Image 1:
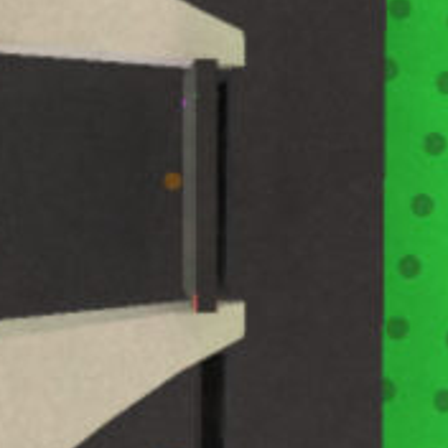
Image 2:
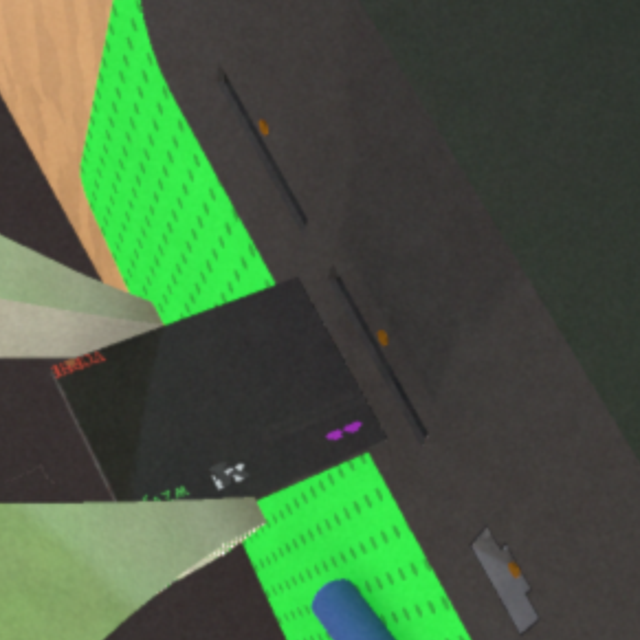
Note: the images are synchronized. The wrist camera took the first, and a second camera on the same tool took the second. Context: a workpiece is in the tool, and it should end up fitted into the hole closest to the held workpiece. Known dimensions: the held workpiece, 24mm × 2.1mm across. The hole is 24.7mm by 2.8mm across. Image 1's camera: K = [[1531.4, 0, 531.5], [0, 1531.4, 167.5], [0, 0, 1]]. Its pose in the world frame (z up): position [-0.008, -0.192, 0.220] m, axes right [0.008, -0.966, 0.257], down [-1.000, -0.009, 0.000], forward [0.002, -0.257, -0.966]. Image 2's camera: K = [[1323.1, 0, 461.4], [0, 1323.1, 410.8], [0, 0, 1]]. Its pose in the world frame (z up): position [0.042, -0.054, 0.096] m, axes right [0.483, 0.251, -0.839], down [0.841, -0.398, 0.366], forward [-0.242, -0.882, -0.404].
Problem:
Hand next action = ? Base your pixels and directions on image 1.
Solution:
Shift the workpiece 3 mm right. Then push it straight in.
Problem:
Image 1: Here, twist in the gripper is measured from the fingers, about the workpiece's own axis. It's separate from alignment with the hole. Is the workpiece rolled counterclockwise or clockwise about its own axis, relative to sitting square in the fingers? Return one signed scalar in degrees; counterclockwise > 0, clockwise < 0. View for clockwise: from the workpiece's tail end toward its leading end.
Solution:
0
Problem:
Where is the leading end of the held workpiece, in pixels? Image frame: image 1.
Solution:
x=192, y=182
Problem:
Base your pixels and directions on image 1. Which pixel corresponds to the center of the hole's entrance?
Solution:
x=215, y=181
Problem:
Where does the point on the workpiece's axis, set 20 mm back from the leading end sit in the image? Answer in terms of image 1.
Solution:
x=200, y=184
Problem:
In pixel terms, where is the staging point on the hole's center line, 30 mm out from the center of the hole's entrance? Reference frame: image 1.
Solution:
x=232, y=183
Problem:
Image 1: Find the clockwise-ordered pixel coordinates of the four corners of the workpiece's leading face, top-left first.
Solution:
x=183, y=77, x=201, y=77, x=201, y=287, x=183, y=287
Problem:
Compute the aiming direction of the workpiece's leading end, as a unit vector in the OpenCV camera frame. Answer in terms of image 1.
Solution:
[-0.26, 0.00, 0.97]
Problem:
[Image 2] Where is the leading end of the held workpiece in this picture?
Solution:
x=341, y=359
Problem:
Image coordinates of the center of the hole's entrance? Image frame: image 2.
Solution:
x=376, y=354
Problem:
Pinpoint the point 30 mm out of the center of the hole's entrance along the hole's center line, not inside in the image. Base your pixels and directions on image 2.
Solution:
x=156, y=443
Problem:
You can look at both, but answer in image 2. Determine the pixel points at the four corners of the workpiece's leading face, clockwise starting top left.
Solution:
x=298, y=276, x=388, y=438, x=385, y=445, x=295, y=284
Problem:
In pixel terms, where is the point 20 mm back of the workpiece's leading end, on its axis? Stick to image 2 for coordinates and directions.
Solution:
x=191, y=419
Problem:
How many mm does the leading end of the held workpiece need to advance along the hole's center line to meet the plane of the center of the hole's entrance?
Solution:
6 mm
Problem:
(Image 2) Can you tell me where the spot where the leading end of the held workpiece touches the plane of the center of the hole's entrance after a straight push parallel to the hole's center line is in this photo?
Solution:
x=380, y=343
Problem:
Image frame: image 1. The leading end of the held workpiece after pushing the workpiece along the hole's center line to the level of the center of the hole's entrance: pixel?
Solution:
x=190, y=182
